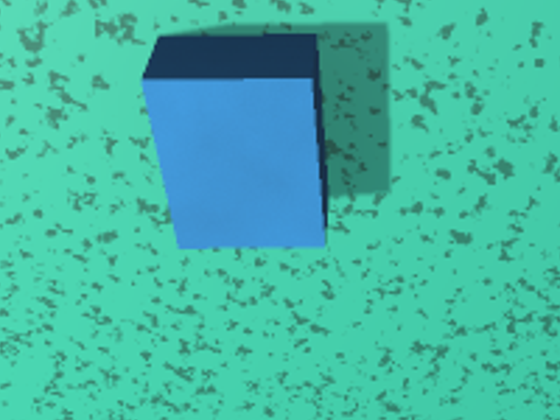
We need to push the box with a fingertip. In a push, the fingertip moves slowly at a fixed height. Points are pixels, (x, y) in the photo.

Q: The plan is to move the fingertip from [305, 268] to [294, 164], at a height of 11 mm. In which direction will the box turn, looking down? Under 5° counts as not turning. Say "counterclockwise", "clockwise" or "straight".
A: counterclockwise
